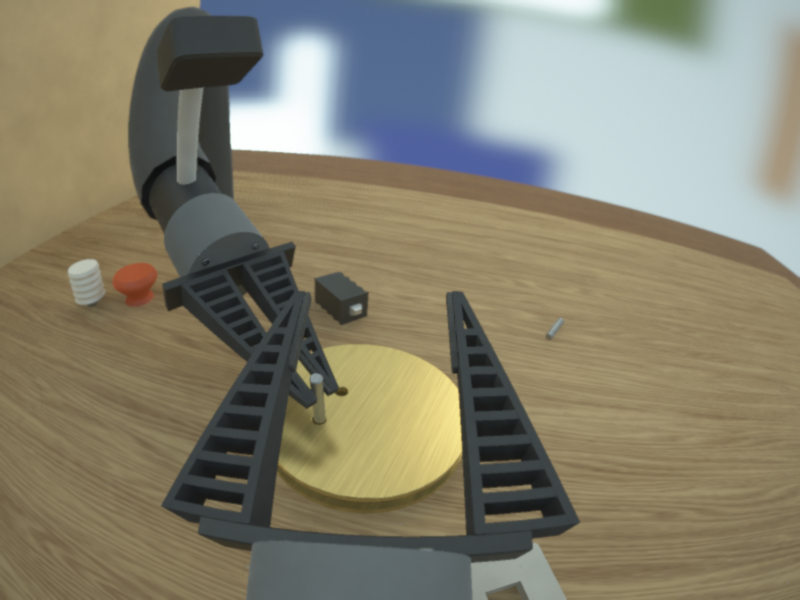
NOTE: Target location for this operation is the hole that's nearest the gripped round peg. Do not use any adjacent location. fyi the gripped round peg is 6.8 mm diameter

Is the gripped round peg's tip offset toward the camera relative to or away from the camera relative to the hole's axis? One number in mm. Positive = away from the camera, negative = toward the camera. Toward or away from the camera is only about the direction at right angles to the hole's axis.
-1.5
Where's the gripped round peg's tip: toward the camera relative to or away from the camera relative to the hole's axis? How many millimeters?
toward, 1.5 mm
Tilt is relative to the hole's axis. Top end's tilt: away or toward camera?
toward
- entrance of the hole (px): x=319, y=419
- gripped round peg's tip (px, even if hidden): x=319, y=418
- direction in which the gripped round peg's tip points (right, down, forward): [-0.11, 0.79, 0.61]
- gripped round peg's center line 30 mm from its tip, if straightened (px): x=318, y=379
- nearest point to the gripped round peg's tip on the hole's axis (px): x=318, y=416
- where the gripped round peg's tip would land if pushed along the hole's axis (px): x=320, y=420
